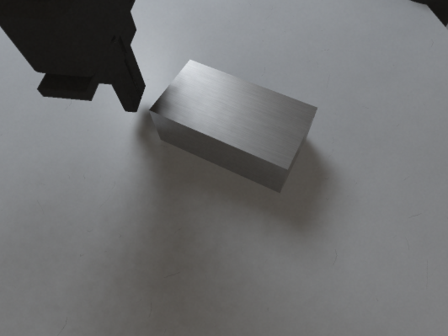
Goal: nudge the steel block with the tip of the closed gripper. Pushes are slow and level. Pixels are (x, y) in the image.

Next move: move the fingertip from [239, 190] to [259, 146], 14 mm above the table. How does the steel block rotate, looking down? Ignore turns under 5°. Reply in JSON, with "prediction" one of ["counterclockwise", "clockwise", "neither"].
{"prediction": "counterclockwise"}
